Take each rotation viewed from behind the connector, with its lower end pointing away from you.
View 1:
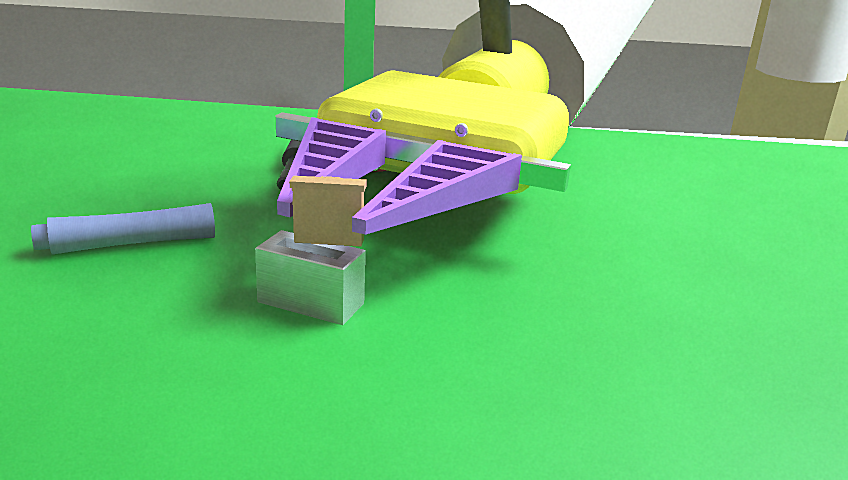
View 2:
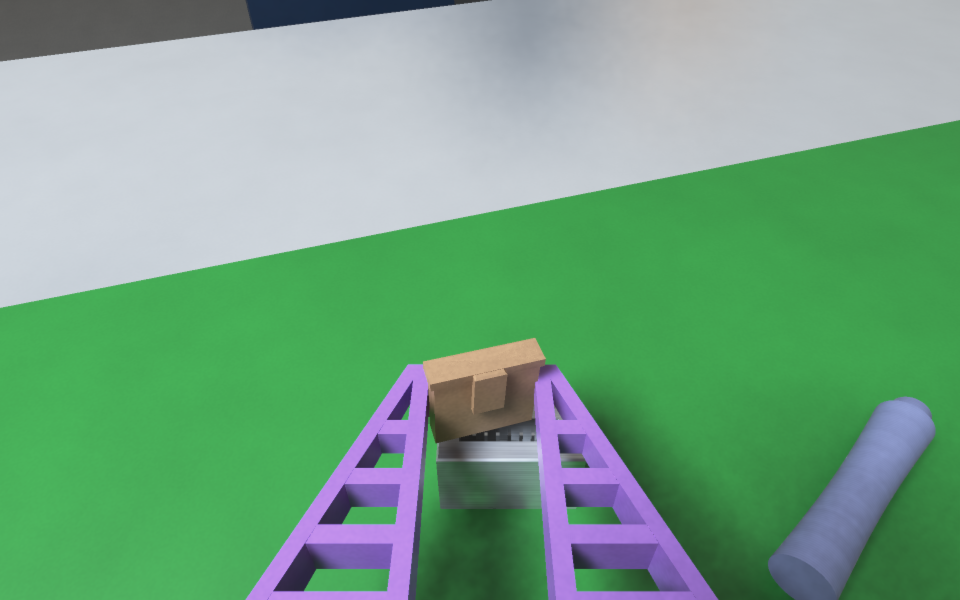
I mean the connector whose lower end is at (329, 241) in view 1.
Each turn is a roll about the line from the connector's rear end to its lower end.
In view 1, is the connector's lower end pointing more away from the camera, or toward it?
away
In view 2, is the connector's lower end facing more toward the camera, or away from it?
away
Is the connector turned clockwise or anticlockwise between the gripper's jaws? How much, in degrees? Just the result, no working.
anticlockwise, 18 degrees
